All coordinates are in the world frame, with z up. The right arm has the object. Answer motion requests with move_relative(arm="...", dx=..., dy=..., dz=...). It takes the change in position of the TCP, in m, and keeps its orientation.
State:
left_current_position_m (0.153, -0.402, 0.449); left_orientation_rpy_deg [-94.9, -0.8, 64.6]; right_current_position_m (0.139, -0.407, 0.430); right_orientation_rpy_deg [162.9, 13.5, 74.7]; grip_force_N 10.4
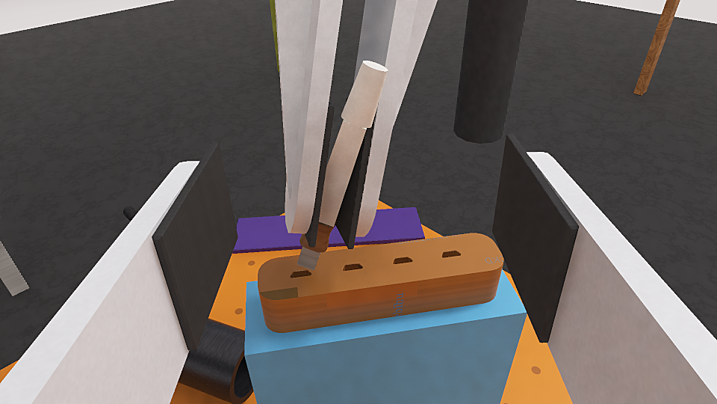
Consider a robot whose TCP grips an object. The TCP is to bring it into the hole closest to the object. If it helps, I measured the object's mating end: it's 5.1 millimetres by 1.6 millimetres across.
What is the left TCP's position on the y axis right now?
-0.402
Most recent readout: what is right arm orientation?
[162.9, 13.5, 74.7]
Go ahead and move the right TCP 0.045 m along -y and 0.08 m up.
move_relative(arm="right", dx=0.000, dy=-0.045, dz=0.080)
